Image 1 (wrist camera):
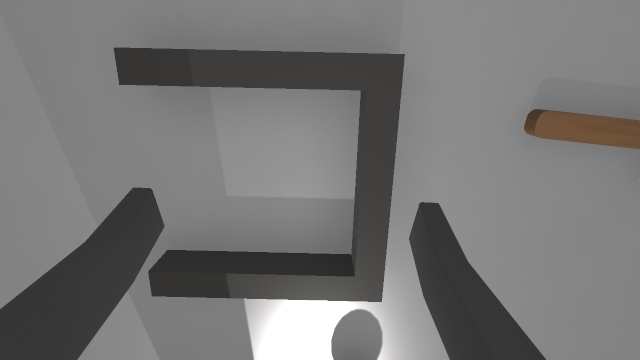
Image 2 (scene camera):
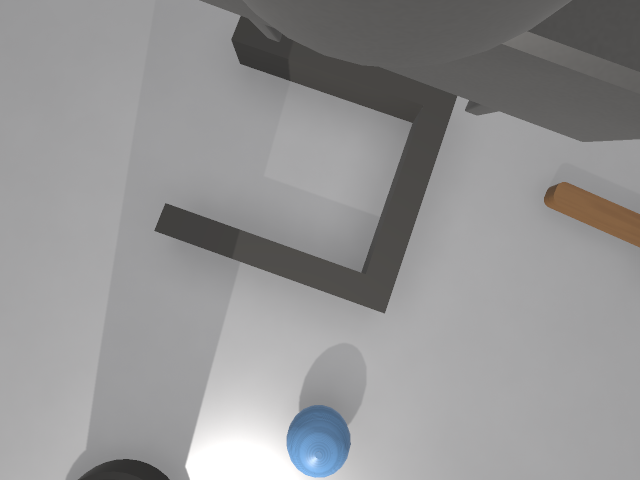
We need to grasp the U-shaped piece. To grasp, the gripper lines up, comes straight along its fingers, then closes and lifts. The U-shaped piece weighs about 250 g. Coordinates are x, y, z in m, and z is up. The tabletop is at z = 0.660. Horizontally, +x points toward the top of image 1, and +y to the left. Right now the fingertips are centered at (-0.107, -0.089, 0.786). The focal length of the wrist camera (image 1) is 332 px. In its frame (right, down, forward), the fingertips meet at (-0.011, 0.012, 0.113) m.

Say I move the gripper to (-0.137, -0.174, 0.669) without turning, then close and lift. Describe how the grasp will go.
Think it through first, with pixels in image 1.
Open fingertips: (364, 184) and (488, 190)
Their height above the table: 0.009 m
Way in: a finger hits the U-shaped piece at (358, 218).
Answer: A finger hits the U-shaped piece on the way in.

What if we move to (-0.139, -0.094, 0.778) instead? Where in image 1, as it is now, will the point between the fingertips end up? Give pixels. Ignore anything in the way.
(304, 282)

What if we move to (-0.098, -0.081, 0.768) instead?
(270, 174)

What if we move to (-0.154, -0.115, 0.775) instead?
(357, 308)

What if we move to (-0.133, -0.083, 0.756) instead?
(283, 240)

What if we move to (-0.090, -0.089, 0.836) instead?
(257, 241)

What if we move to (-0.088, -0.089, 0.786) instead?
(284, 160)

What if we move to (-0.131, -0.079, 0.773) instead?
(266, 257)

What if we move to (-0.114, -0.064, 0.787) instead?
(215, 234)
